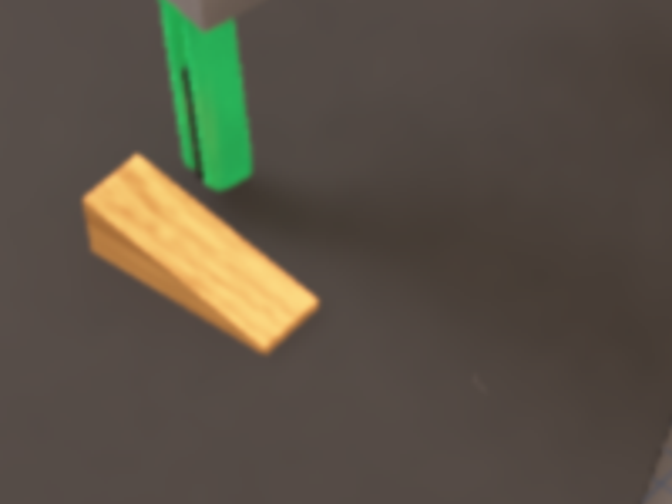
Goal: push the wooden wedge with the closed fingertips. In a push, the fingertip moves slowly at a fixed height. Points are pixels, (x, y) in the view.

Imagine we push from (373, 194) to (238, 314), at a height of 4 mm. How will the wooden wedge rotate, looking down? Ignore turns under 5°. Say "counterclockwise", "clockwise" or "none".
clockwise
